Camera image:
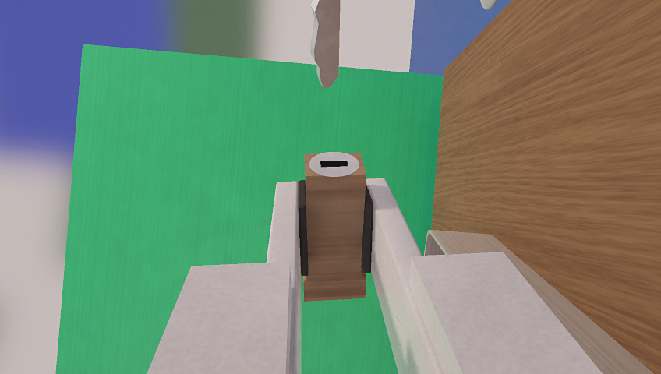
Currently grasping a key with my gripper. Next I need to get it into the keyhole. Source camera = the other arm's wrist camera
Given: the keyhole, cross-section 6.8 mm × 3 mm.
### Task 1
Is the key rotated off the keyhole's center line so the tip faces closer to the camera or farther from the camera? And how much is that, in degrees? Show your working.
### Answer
If it were straight, the key would be seen about 71° from end-on
It's seen about 52° from end-on
Its tail end leans 71 - 52 = 19° closer to the camera, so its tip points farther from the camera
=> 19 degrees farther

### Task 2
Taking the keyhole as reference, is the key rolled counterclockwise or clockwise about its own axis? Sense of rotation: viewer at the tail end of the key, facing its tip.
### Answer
Counterclockwise

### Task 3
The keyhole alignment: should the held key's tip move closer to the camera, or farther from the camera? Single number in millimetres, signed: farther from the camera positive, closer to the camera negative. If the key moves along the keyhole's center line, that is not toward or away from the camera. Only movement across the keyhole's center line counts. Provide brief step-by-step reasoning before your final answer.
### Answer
Tip at (325, 84), keyhole at (334, 163)
Gap along the axis ≈ 14.2 mm
Pushed straight in, it lands at (325, 133)
Its miss has a component of 29.8 px farther from the camera
Scale that way ≈ 1.76 px/mm
Offset = 29.8 / 1.76 = 16.9 mm
=> -16.9

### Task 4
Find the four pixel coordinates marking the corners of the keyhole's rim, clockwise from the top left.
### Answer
(320, 161), (347, 160), (348, 166), (320, 167)

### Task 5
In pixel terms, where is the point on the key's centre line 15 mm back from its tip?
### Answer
(324, 33)

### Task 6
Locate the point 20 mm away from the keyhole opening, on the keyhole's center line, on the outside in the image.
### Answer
(334, 85)

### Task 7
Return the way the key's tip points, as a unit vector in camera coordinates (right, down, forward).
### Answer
[-0.01, 0.61, 0.79]

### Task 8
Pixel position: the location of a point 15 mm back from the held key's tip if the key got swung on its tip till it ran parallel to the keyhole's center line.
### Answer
(324, 25)

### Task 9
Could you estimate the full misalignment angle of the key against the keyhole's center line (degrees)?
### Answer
19
